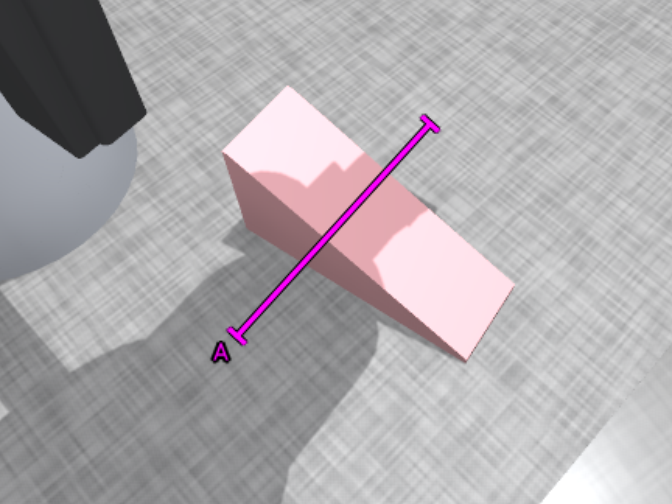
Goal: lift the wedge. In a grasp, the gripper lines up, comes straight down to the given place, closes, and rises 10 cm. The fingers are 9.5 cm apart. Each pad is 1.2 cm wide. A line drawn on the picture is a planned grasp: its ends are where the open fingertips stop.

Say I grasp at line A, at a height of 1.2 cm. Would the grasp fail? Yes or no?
No
